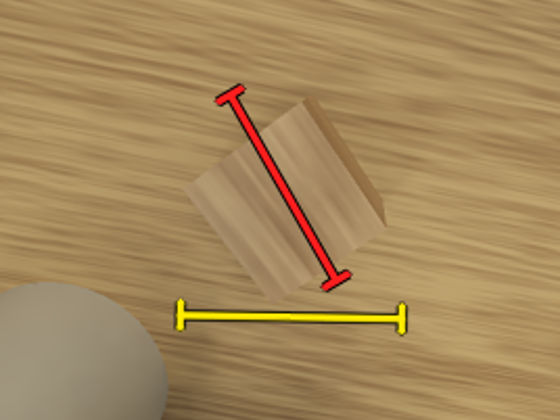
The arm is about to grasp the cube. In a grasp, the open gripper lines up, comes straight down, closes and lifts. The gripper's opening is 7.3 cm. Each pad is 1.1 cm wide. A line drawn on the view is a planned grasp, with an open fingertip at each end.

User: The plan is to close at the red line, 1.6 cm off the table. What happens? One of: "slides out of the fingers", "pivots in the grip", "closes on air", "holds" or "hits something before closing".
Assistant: holds
